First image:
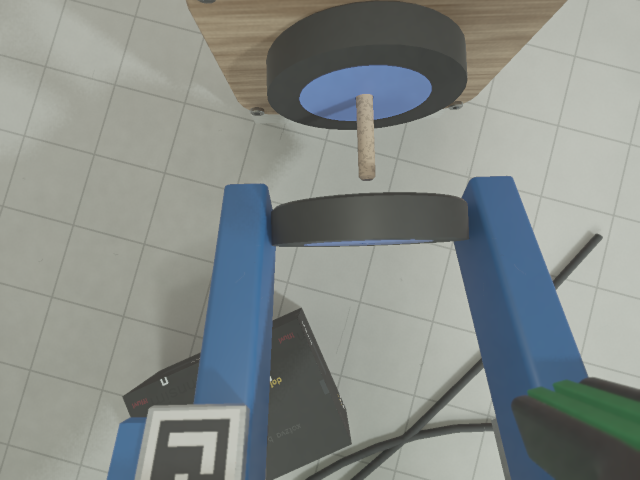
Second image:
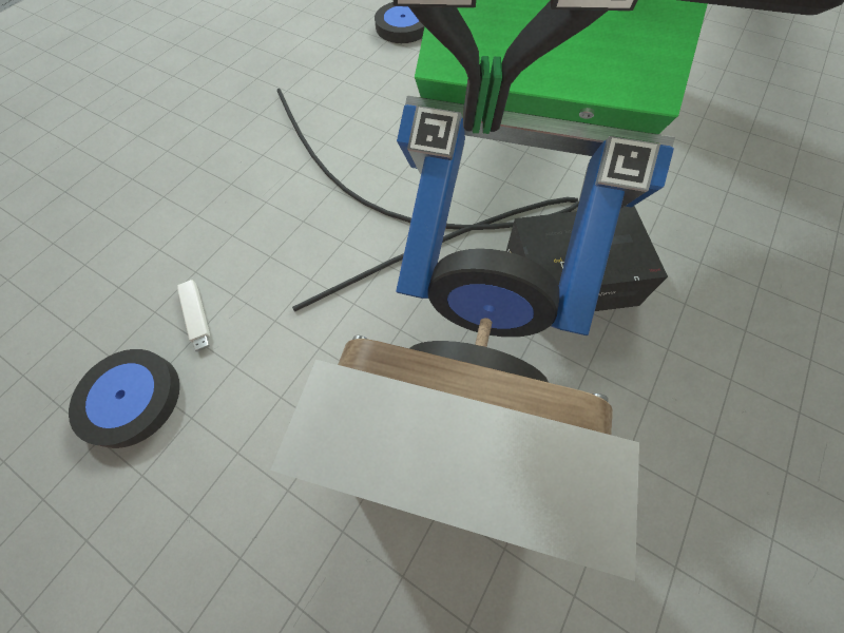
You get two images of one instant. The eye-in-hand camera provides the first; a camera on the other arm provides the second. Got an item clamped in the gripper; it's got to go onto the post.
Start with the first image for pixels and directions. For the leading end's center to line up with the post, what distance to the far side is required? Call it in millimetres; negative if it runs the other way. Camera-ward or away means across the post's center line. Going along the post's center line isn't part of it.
-3

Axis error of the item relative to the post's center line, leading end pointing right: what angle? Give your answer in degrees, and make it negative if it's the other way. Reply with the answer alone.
0

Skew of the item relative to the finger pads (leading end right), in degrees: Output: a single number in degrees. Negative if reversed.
0

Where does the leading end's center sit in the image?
[366, 207]

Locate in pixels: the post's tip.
[367, 180]

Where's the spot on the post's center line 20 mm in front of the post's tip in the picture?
[369, 255]

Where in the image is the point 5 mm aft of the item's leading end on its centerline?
[366, 226]

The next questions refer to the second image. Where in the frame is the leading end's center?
[489, 308]

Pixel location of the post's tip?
[486, 319]

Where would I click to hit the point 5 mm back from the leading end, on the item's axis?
[491, 297]

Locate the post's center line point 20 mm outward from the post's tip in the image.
[496, 277]

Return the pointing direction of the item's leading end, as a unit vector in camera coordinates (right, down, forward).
[-0.26, 0.87, -0.42]

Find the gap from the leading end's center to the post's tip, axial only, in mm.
7

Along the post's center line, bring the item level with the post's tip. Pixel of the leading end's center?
[485, 323]

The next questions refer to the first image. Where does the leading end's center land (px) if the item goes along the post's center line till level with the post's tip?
[365, 182]

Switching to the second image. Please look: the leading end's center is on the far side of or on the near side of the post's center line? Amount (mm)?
3 mm to the far side
